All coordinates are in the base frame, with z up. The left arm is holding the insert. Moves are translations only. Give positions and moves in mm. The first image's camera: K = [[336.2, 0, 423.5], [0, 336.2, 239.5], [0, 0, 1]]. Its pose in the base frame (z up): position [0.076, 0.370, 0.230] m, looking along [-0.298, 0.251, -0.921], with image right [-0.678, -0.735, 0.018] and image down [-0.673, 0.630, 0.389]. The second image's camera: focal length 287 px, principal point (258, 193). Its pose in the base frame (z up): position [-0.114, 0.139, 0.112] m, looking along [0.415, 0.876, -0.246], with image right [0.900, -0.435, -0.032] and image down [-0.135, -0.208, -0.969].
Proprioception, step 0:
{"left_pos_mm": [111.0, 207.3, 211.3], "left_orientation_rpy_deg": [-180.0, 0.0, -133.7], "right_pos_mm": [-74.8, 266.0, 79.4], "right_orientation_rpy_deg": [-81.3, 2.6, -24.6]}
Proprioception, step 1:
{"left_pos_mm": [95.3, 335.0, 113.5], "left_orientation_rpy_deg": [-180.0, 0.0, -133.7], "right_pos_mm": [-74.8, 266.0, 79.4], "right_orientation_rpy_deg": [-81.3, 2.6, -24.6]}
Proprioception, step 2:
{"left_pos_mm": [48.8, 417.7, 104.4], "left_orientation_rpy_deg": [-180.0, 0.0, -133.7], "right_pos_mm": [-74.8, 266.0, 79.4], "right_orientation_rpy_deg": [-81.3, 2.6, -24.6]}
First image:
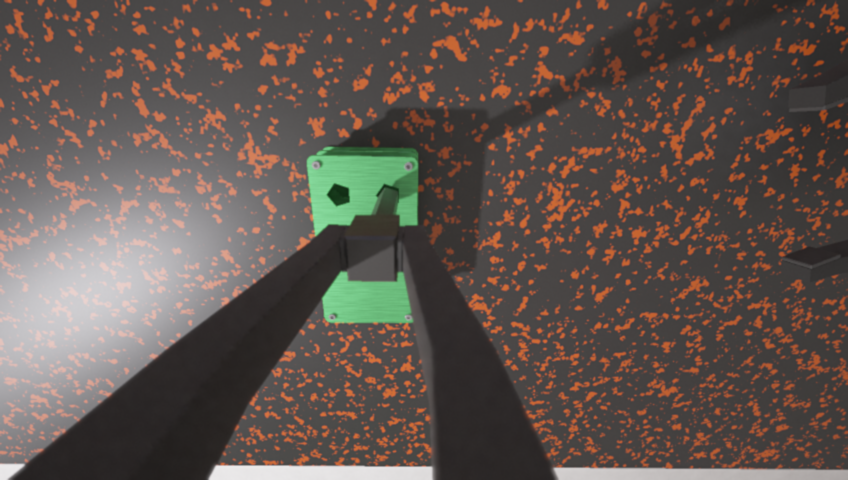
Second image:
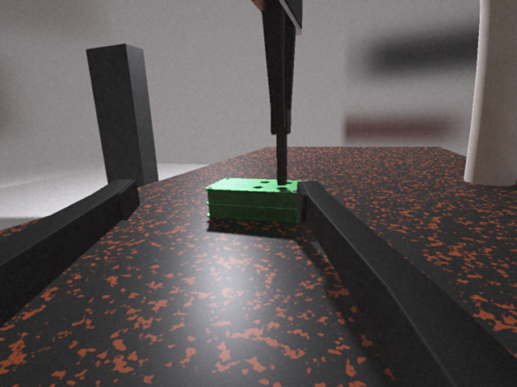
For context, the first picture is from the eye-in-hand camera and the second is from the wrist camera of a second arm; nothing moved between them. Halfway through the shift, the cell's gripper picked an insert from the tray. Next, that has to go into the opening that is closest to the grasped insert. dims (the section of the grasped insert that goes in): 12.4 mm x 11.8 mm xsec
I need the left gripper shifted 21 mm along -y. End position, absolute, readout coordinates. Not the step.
[48.8, 396.7, 104.4]
